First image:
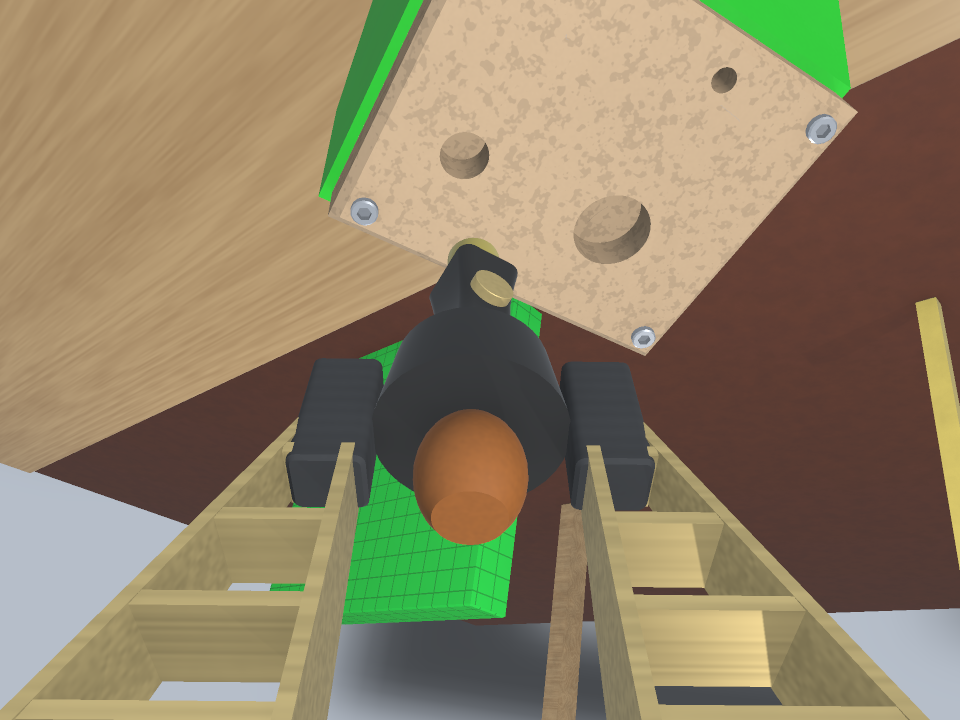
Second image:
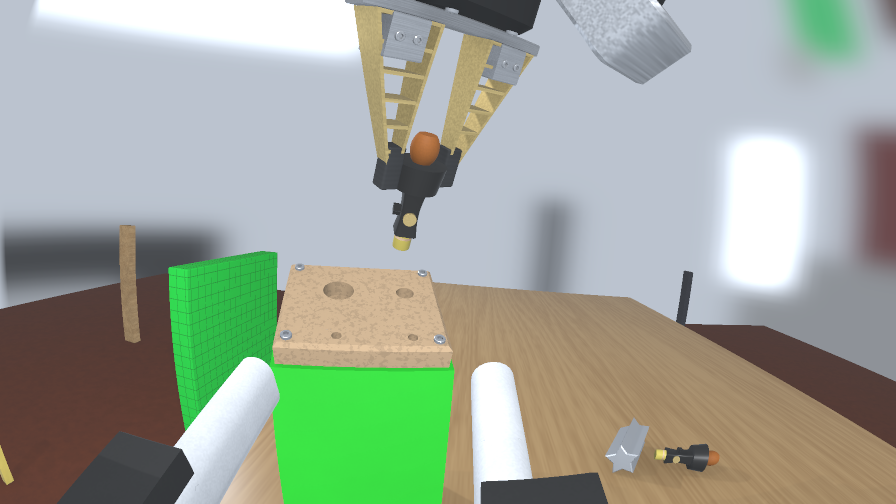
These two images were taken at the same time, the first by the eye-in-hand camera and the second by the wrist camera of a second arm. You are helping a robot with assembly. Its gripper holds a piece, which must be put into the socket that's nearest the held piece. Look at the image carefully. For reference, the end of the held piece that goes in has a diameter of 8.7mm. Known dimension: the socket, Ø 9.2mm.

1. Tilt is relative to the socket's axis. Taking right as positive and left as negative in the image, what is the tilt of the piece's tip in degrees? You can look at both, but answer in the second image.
-5°
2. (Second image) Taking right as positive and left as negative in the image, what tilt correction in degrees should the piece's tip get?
5°
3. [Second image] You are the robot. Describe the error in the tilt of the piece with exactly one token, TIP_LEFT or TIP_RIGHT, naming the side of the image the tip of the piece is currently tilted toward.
TIP_LEFT
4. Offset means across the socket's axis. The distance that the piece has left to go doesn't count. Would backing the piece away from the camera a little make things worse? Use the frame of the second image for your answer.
Yes
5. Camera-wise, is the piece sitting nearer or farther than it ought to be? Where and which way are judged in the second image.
farther
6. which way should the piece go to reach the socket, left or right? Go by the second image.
right
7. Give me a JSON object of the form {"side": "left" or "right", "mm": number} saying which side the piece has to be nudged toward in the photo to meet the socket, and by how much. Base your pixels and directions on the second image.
{"side": "right", "mm": 5.3}
